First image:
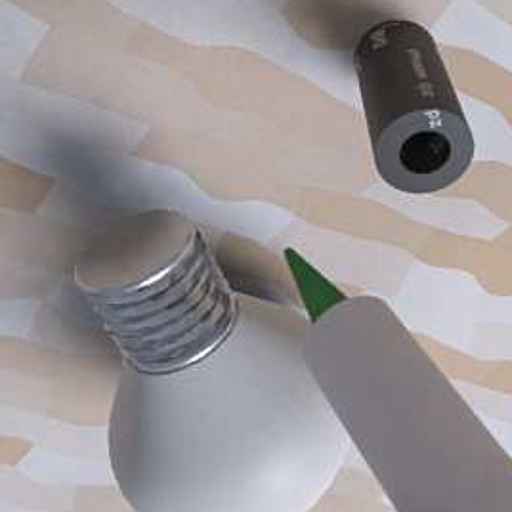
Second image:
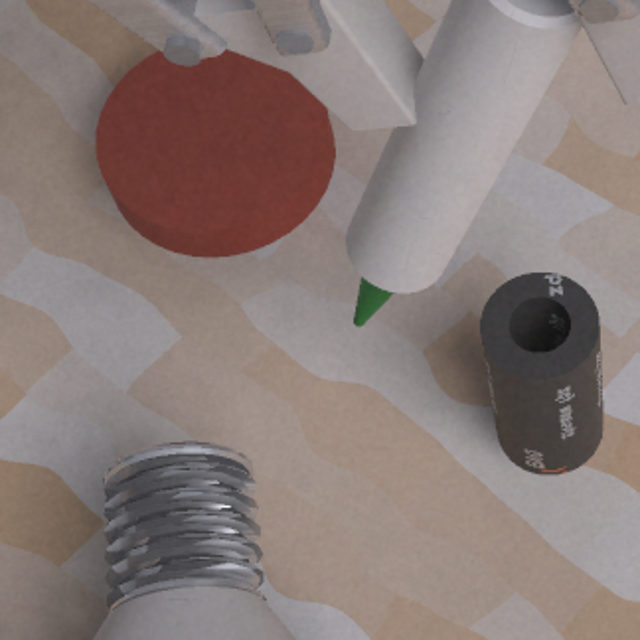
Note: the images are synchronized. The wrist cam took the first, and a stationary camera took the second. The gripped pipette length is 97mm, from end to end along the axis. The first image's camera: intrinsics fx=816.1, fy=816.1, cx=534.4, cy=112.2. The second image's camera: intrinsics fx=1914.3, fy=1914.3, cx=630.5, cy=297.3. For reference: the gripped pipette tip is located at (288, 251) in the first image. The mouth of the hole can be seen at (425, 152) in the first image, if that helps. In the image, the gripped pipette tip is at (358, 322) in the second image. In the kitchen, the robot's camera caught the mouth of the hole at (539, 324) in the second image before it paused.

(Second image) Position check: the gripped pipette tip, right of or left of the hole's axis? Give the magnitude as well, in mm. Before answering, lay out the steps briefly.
Tip at (358, 322), hole at (539, 324)
Gap along the axis ≈ 14.5 mm
Pushed straight in, it lands at (369, 361)
Its miss has a component of 173.7 px left
Scale that way ≈ 5.94 px/mm
Offset = 173.7 / 5.94 = 29.2 mm
Answer: 29.2 mm left
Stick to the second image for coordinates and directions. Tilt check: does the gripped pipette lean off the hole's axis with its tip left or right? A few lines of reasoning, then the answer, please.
Tip at (358, 322)
50 mm back along its center line: (438, 166)
If it were straight, that would be at (311, 159)
The difference has a component of 122.4 px right
At about 7.24 px/mm, that's 122.4 / 7.24 = 16.9 mm
Its tail end leans asin(16.9 / 50) = 20° that way, so its tip points left
Answer: left
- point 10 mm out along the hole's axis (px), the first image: (433, 181)
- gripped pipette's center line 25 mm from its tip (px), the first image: (345, 332)
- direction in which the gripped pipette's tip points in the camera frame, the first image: [-0.59, -0.41, 0.70]
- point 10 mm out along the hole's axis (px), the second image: (537, 297)
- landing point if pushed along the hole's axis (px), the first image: (286, 204)
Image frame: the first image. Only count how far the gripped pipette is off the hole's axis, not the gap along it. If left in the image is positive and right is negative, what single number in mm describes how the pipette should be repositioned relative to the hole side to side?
-28.5 mm
